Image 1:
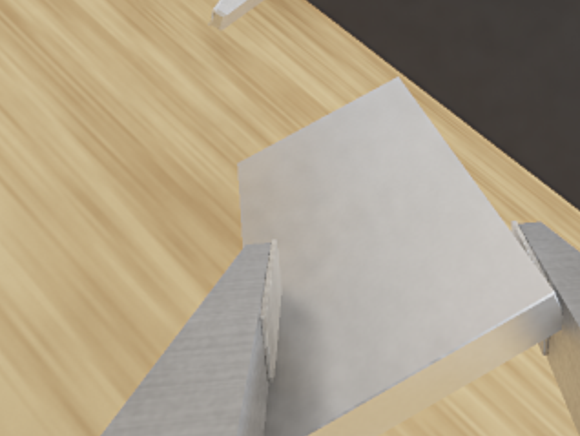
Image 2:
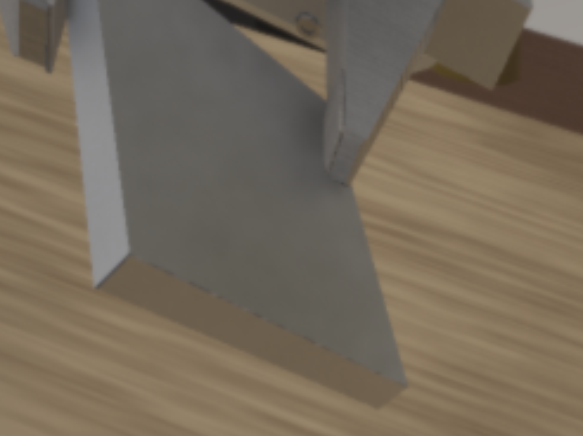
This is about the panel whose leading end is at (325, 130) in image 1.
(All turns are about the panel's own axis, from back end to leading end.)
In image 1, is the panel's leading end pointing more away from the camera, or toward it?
away
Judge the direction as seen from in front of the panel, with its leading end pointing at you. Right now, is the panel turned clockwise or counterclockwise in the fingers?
clockwise
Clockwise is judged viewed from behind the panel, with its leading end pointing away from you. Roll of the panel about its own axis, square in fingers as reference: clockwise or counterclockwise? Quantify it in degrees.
counterclockwise, 23°
